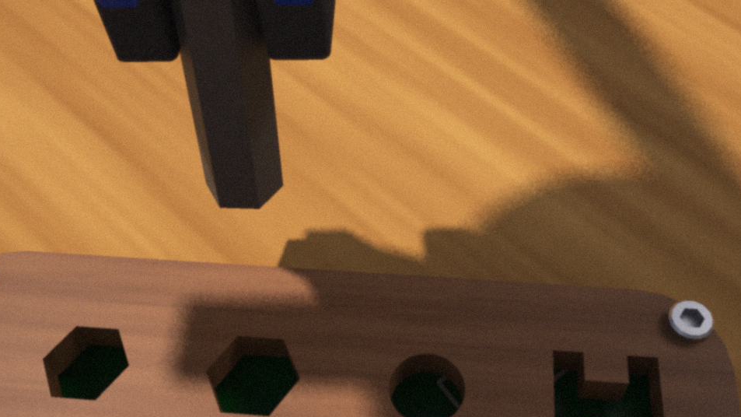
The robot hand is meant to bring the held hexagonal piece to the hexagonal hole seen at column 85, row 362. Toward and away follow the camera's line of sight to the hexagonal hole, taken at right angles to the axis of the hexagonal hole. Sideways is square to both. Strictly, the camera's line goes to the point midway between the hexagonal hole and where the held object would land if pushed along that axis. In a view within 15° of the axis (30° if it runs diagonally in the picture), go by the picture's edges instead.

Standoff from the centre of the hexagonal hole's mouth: 0.8 cm
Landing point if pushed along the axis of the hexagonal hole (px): (253, 218)
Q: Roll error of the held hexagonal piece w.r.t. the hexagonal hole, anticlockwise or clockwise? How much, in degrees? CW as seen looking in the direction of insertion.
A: 4° anticlockwise
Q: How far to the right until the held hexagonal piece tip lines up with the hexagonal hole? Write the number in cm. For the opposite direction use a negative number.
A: -3.3
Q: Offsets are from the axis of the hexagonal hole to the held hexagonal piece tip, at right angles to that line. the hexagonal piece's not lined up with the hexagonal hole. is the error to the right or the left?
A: to the right
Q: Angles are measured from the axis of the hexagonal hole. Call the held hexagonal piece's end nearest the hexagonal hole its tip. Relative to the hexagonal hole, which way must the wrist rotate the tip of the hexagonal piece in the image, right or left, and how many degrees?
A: Right, 6 degrees
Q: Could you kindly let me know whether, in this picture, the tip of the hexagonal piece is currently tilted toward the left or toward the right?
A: The tip is tilted toward the left.
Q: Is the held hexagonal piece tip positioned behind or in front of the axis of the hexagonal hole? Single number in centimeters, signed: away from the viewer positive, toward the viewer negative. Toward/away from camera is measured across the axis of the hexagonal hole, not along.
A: 1.1
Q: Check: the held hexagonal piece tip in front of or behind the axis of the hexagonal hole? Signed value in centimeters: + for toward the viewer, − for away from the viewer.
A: -1.1
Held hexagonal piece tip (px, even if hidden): (245, 186)
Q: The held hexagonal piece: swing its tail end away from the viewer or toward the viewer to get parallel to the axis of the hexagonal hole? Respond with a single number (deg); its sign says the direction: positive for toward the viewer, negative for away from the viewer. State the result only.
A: 6
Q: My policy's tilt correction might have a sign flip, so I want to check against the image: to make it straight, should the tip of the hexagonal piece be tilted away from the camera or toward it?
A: The tip should be tilted away from the camera.
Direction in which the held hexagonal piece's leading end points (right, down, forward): [-0.01, 0.69, 0.72]
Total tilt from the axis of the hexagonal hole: 9°
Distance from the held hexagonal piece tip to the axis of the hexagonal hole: 3.5 cm
